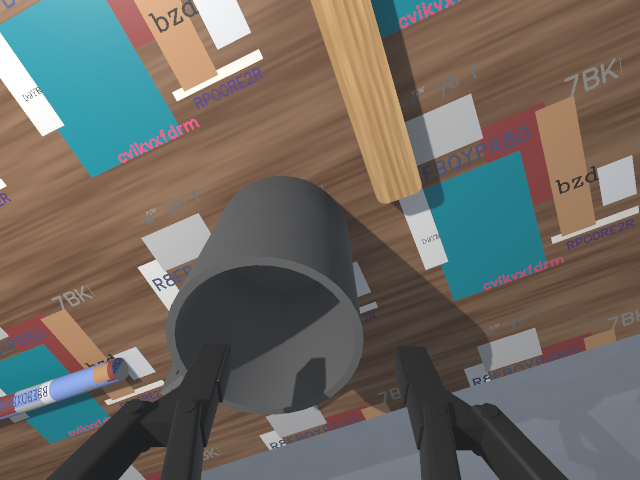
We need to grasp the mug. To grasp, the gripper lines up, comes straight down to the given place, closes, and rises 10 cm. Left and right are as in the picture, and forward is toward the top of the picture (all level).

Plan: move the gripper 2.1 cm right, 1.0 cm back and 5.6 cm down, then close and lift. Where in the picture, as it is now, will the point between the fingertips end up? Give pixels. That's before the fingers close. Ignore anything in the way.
(358, 294)

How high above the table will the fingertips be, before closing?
5.8 cm

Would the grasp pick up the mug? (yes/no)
yes

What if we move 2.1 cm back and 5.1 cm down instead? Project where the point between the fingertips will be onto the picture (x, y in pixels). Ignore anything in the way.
(315, 317)

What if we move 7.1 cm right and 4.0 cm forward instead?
(535, 256)
